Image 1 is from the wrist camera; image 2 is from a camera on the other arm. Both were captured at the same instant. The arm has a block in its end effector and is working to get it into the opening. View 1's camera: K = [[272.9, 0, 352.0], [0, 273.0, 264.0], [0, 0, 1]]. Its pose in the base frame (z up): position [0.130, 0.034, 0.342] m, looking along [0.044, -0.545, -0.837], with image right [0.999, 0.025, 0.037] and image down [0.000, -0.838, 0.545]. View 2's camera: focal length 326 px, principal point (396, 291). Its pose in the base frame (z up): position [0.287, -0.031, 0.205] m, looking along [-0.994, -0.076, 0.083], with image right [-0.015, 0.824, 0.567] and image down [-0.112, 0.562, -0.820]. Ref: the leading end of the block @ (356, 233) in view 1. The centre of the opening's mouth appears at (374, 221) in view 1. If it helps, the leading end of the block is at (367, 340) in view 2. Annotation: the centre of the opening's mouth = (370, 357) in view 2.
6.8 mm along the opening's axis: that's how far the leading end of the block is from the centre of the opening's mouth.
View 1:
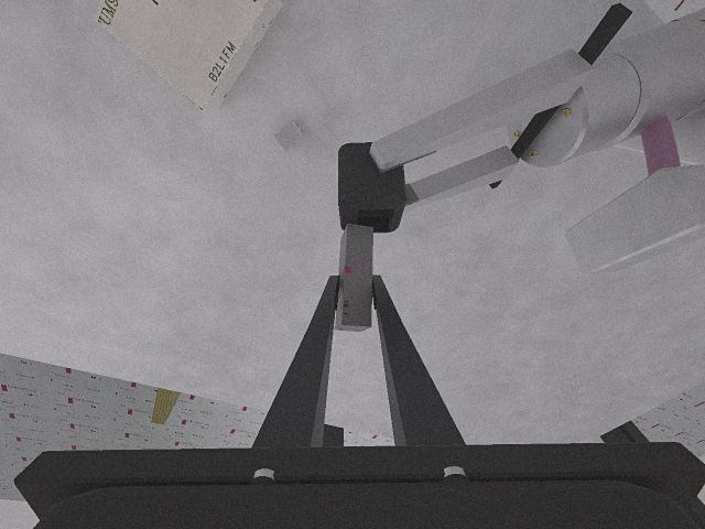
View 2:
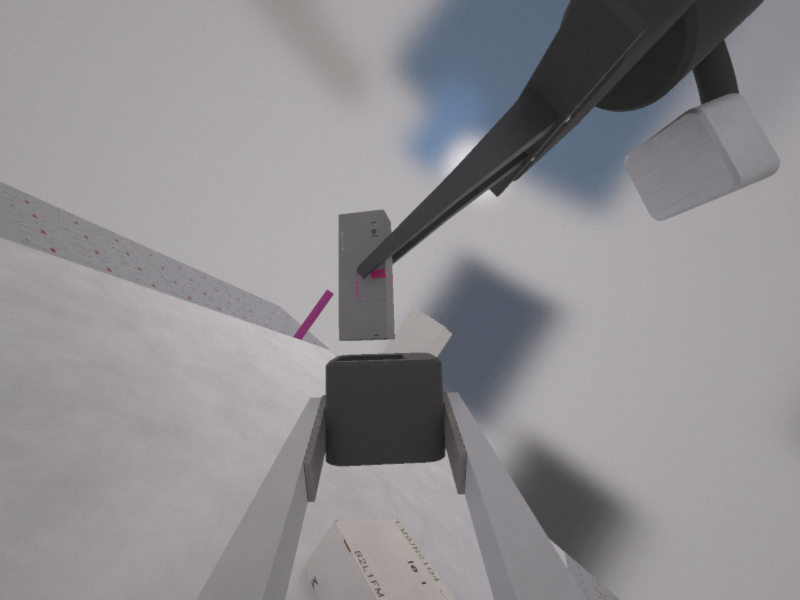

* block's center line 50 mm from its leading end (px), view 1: (352, 314)
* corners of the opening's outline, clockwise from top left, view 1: (358, 210), (394, 209), (389, 231), (357, 232)
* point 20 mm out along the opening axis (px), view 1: (376, 251)
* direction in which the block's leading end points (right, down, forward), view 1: [0.04, -0.94, 0.35]
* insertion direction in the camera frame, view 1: [-0.02, -0.93, 0.36]
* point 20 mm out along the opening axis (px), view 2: (369, 308)
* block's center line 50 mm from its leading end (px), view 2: (365, 233)
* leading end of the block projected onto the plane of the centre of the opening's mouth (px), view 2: (368, 355)
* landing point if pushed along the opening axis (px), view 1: (356, 223)

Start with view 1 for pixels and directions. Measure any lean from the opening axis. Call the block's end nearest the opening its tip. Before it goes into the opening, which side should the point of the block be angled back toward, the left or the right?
It should be angled back toward the left.

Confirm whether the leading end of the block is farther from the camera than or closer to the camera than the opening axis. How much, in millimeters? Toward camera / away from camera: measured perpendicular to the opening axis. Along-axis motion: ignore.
farther, 1.1 mm

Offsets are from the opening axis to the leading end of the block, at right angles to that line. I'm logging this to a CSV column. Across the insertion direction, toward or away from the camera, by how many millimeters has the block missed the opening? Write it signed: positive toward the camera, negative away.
-1.1

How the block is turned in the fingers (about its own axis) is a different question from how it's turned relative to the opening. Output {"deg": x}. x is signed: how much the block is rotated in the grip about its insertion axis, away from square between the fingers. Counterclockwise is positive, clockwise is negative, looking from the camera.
{"deg": -13}

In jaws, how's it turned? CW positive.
+13°

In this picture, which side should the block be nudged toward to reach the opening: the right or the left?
It should be nudged toward the right.

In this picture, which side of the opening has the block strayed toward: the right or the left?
It has strayed toward the left.

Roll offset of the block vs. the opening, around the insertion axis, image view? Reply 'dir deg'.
cw 13

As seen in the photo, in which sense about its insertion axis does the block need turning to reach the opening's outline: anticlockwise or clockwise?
anticlockwise
